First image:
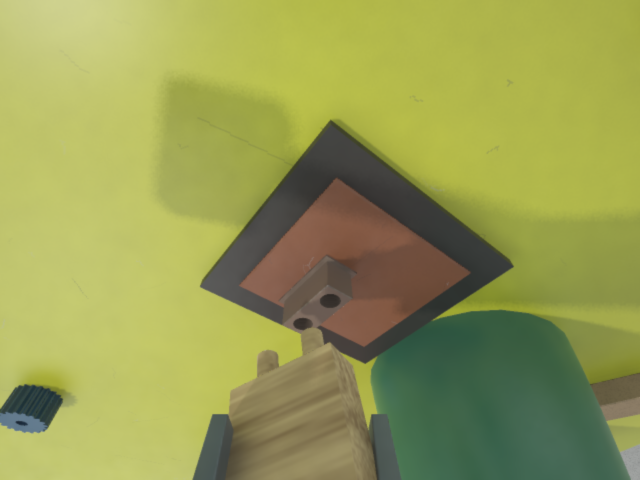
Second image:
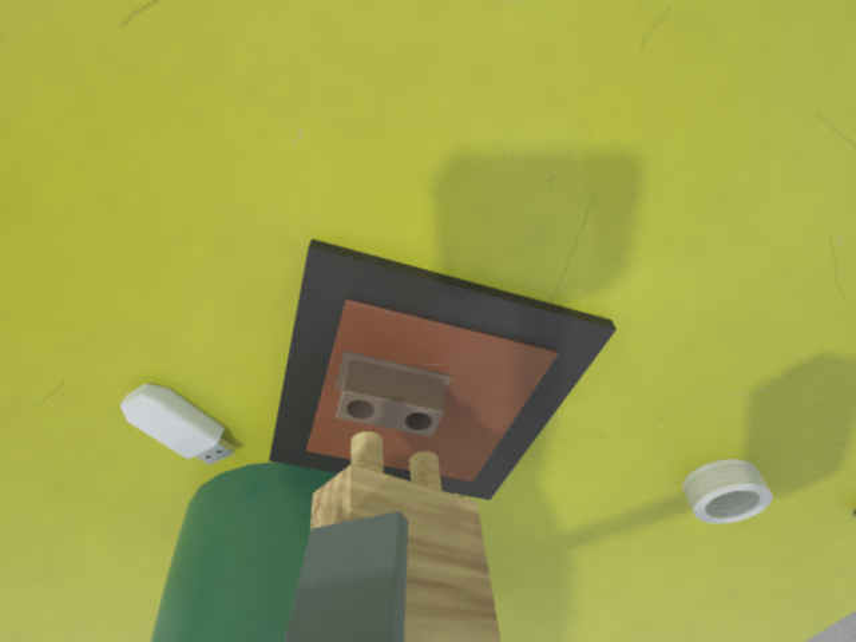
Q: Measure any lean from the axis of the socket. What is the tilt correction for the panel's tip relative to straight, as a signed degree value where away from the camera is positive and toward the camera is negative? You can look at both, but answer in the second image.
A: +6°

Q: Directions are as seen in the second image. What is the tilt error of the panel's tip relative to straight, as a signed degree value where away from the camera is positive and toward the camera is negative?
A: -6°

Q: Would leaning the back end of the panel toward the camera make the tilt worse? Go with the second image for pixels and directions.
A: No

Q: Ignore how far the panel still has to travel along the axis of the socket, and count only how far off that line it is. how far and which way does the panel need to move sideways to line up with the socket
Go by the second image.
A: 2.5 mm left

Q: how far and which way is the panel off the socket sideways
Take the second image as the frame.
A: 2.5 mm right

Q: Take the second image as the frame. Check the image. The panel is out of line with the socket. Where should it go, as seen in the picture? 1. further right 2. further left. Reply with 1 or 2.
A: 2

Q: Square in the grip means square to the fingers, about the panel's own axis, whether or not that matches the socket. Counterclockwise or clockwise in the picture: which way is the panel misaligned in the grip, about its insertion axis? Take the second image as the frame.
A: counterclockwise

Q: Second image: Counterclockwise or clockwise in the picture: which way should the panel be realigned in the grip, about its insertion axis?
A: clockwise

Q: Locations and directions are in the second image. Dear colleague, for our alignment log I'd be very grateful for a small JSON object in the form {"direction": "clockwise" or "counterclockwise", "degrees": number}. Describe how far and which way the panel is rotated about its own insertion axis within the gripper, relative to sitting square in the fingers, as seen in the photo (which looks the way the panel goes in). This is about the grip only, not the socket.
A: {"direction": "counterclockwise", "degrees": 30}

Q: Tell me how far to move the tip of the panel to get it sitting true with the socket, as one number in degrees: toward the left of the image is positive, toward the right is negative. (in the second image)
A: -6°

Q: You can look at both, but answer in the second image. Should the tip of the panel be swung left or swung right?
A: It should be swung right.

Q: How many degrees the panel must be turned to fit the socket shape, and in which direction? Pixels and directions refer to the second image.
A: 22° counterclockwise

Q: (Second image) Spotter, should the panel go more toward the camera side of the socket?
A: No

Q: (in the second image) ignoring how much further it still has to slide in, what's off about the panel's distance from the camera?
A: it's too close

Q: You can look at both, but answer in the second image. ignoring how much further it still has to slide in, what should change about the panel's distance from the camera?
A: make it farther
